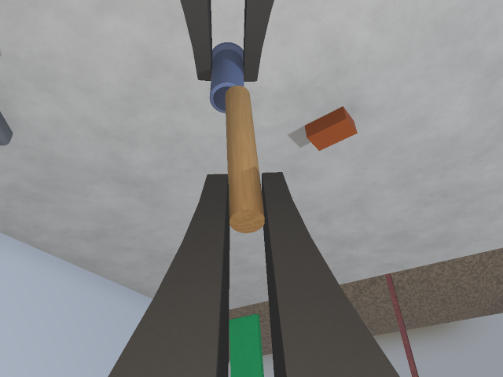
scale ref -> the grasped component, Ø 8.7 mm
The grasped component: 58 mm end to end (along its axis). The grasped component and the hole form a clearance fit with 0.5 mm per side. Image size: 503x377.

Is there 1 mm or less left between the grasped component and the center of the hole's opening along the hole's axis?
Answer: Yes
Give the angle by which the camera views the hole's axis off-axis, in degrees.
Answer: 30°
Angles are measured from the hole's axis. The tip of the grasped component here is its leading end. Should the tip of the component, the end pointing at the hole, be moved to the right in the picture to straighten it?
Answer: Yes
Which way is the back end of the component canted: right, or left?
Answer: It's canted right.
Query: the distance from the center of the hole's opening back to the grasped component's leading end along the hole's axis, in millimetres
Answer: 0.5 mm
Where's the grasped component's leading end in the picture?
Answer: (237, 96)
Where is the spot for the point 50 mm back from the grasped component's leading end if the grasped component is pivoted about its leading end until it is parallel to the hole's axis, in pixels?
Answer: (238, 196)
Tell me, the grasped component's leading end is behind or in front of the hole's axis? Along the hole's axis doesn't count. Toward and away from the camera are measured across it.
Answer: In front
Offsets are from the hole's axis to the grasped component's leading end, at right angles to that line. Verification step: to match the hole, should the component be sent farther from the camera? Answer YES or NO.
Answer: YES
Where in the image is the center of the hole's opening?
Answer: (227, 99)
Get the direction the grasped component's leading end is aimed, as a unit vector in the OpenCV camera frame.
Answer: [-0.07, -0.69, 0.73]
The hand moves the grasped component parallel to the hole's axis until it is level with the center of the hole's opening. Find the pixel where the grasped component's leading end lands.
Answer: (237, 96)
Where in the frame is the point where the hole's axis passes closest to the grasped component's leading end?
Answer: (227, 99)
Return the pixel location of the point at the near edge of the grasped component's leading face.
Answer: (237, 85)
